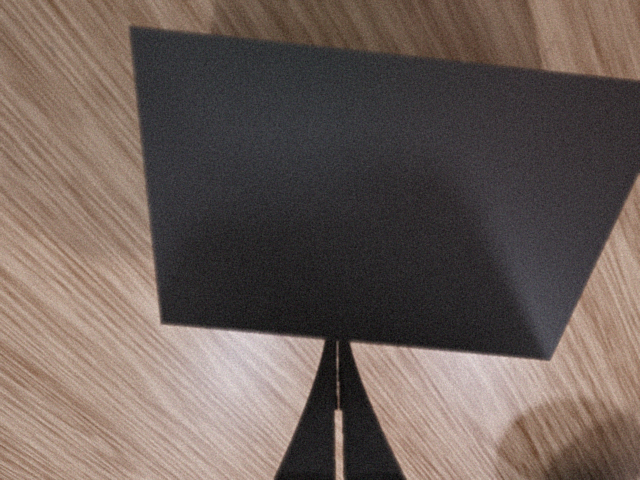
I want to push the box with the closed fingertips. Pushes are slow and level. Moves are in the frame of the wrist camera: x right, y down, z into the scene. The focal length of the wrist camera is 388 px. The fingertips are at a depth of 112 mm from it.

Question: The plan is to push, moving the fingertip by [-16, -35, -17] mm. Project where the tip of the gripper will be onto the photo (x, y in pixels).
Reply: [276, 216]

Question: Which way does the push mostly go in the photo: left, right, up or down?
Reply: up

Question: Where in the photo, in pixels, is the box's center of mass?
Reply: [368, 187]

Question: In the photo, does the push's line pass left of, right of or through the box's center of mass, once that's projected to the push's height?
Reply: Left of it

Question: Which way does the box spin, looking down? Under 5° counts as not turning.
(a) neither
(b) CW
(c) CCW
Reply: b

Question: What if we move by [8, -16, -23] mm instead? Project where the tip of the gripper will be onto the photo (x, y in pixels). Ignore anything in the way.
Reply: [375, 293]

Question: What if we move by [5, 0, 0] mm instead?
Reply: [353, 339]
